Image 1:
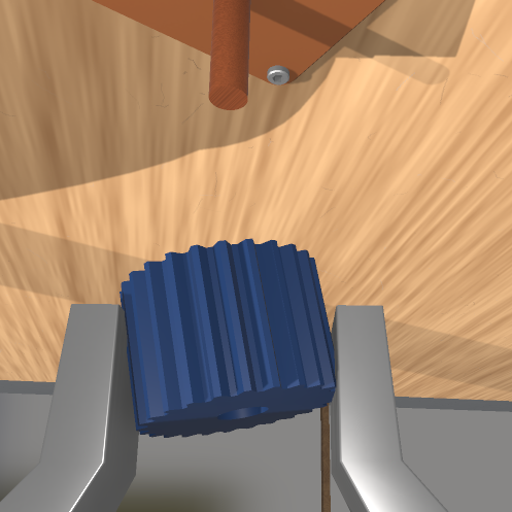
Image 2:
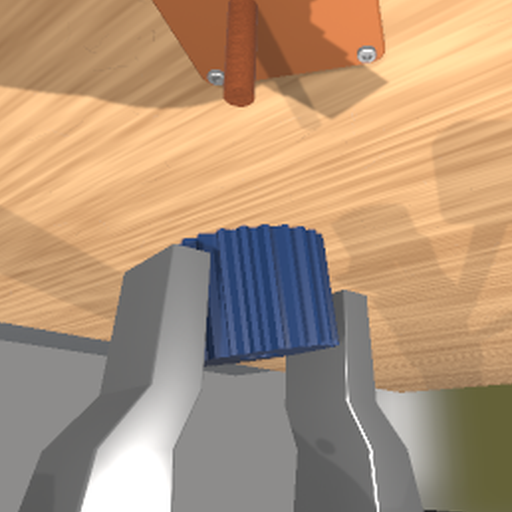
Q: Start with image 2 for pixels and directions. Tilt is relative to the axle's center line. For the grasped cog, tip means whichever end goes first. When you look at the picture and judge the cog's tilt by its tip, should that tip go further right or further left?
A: The tip should go further right.

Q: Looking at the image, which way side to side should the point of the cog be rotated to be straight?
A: Right

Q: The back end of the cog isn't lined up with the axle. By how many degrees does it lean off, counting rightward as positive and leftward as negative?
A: +9°

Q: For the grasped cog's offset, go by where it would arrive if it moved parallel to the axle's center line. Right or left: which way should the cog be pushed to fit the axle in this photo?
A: It should be pushed to the left.

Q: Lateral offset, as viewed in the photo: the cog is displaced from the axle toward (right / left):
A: Right

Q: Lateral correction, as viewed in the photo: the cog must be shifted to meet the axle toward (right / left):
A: Left

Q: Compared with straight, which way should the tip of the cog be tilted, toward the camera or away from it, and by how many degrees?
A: Away from the camera, 7°

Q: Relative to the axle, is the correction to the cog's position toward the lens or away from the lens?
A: Away from the lens

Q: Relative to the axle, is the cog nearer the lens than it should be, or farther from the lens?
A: Nearer

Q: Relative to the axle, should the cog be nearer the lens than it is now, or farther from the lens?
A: Farther
